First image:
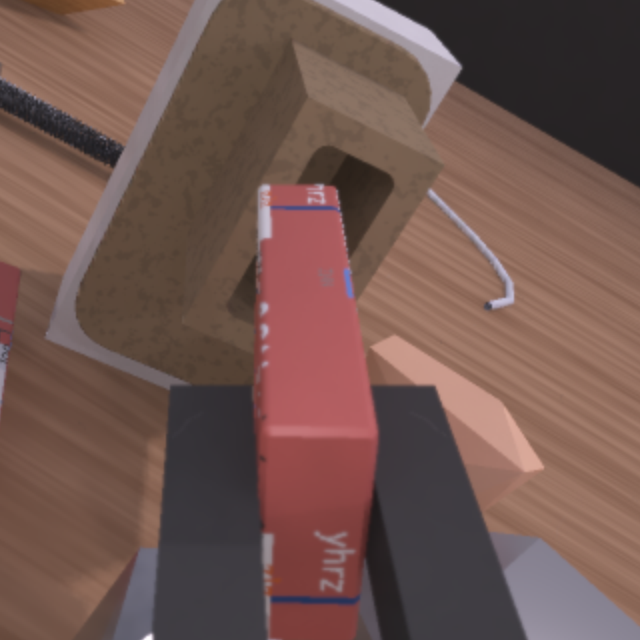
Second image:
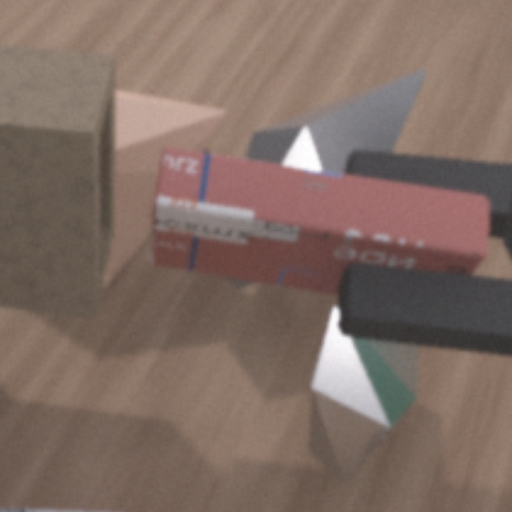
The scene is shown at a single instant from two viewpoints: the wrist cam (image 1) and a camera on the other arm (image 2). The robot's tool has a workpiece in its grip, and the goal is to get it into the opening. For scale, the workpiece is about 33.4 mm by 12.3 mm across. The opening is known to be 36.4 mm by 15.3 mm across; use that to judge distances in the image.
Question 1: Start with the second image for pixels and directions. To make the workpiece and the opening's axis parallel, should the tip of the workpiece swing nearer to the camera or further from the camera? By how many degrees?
further, 2°
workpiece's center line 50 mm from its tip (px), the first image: [307, 483]
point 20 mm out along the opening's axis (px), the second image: [204, 197]
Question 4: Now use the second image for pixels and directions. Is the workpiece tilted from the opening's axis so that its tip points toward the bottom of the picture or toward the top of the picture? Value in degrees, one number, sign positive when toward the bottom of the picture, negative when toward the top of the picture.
-3
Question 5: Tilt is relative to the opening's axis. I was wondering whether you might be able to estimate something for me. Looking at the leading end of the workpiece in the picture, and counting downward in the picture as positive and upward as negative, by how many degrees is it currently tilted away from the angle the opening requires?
-3°
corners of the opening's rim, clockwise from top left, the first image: [320, 140], [400, 178], [296, 344], [222, 311]
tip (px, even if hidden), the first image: [293, 275]
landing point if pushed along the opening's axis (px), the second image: [103, 202]
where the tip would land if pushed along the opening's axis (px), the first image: [288, 247]
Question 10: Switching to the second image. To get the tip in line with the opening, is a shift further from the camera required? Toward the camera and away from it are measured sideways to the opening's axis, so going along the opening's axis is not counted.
yes
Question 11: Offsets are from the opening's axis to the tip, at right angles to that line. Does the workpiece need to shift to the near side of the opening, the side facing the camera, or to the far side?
far
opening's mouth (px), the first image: [307, 247]
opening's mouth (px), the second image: [105, 187]
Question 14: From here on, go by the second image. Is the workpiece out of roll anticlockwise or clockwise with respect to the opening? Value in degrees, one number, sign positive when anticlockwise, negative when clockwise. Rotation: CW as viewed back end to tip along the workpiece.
27
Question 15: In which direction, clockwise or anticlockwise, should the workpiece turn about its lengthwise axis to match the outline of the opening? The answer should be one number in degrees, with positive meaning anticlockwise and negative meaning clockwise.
-27
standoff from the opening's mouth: 11 mm
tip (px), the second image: [155, 208]
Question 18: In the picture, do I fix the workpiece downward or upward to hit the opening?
Fix it upward in the picture.
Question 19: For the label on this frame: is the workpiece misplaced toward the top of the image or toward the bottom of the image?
Bottom
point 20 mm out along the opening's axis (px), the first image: [318, 302]
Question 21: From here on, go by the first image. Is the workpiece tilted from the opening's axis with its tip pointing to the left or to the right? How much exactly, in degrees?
right, 3°
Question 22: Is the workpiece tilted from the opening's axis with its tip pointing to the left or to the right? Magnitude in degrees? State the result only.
right, 3°
